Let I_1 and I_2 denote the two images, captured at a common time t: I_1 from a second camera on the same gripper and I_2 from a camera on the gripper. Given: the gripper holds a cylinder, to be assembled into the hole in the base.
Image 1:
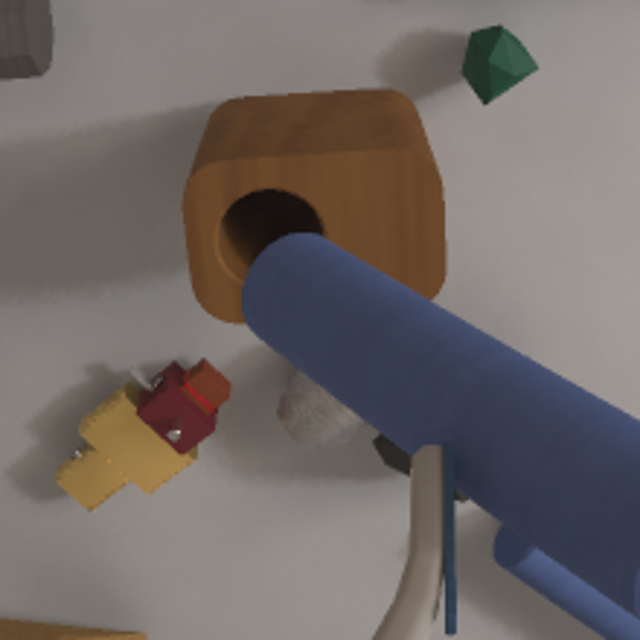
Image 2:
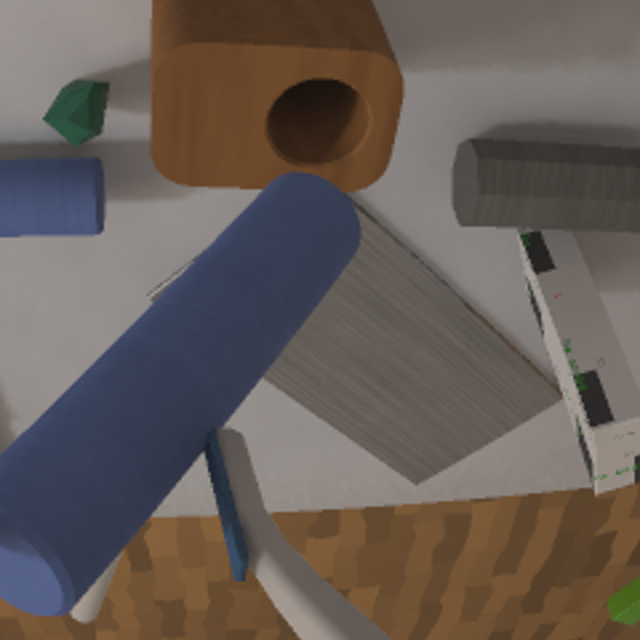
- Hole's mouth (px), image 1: (270, 241)
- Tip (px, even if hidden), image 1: (290, 287)
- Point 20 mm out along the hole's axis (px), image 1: (266, 281)
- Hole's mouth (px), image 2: (319, 124)
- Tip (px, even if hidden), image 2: (311, 219)
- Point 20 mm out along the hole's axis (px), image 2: (332, 181)
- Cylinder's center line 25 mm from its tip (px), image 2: (251, 290)
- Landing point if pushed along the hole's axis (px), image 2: (295, 133)
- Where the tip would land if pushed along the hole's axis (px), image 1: (293, 227)
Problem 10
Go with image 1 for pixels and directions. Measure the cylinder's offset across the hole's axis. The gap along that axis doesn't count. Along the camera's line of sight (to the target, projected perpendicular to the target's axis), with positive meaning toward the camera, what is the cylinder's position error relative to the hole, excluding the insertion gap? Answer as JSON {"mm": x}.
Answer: {"mm": 3.3}
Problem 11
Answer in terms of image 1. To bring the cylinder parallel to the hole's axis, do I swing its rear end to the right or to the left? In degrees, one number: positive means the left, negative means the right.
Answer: 31.5
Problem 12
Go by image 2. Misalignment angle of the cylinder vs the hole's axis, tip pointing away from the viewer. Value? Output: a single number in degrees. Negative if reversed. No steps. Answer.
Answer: 13.2
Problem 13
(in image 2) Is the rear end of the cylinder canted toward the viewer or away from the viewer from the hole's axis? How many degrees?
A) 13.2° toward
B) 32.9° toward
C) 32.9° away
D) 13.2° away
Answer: A
